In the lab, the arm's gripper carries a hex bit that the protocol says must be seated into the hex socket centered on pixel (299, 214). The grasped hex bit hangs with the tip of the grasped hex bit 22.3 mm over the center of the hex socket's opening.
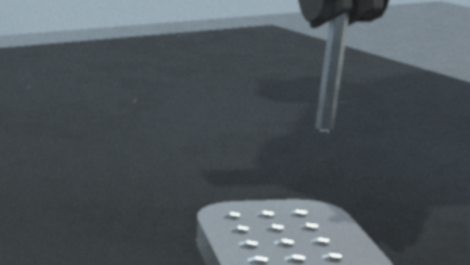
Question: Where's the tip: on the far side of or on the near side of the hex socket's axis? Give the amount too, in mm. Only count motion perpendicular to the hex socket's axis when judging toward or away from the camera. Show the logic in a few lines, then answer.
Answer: Tip at (324, 129), hex socket at (299, 214)
Gap along the axis ≈ 22.3 mm
Pushed straight in, it lands at (316, 228)
Its miss has a component of 13.1 px to the near side
Scale that way ≈ 1.62 px/mm
Offset = 13.1 / 1.62 = 8.1 mm
Answer: near side, 8.1 mm

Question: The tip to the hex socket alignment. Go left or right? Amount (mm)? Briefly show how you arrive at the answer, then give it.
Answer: Tip at (324, 129), hex socket at (299, 214)
Gap along the axis ≈ 22.3 mm
Pushed straight in, it lands at (316, 228)
Its miss has a component of 18.0 px right
Scale that way ≈ 4.59 px/mm
Offset = 18.0 / 4.59 = 3.9 mm
Answer: left, 3.9 mm

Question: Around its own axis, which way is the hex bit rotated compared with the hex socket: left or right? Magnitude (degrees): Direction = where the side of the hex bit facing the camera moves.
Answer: Hard to tell from this view: probably between 7° right and 42° right. I'd look again from closer, or from another side.

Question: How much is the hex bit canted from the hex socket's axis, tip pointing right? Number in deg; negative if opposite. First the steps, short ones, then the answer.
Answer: Tip at (324, 129)
20 mm back along its center line: (337, 34)
If it were straight, that would be at (331, 34)
The difference has a component of 5.5 px right
At about 5.01 px/mm, that's 5.5 / 5.01 = 1.1 mm
Its rear end leans asin(1.1 / 20) = 3° that way, so its tip points left
Answer: -3
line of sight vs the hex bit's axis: 76°
